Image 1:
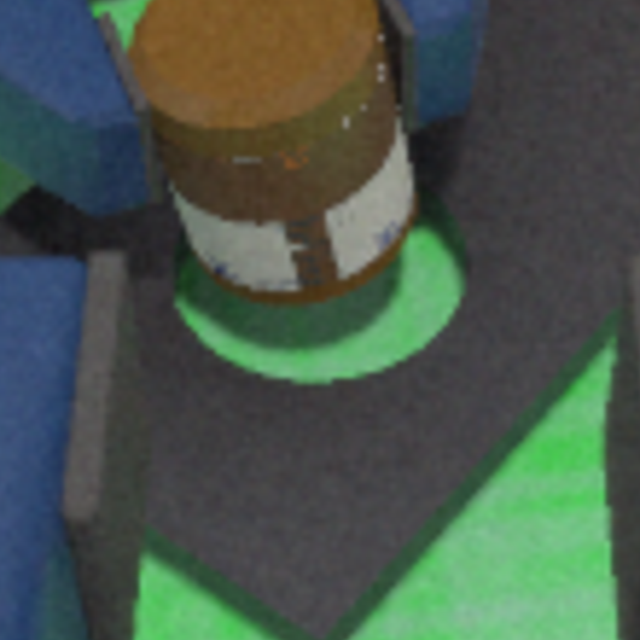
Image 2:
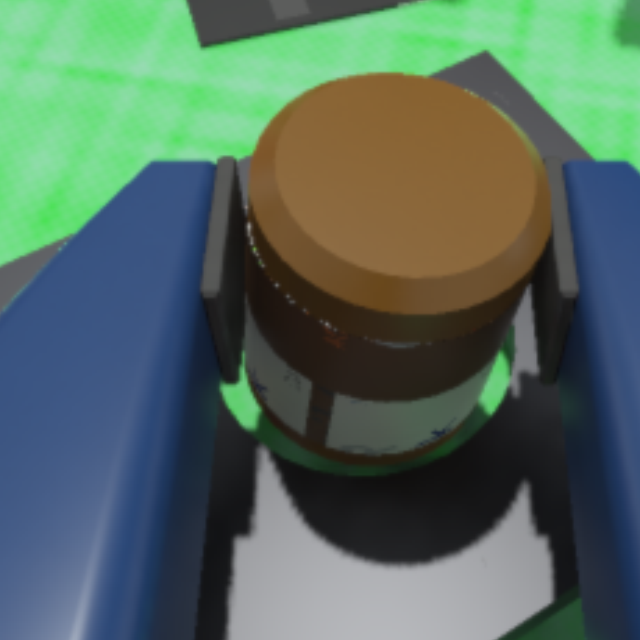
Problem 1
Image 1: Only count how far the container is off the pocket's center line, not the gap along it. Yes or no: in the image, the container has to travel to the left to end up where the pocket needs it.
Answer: No
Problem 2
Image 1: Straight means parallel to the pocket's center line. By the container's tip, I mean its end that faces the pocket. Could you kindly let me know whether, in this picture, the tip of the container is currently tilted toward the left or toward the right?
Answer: The tip is tilted toward the right.
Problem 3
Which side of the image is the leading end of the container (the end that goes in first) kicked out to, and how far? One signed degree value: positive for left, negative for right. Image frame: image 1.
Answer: -7°
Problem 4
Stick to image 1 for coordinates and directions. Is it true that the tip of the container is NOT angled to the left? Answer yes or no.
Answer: yes
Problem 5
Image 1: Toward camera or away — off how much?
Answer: 4 mm away from the camera.
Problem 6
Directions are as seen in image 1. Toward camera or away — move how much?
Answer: 4 mm toward the camera.
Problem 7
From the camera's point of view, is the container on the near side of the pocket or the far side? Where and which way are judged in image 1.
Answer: The far side.
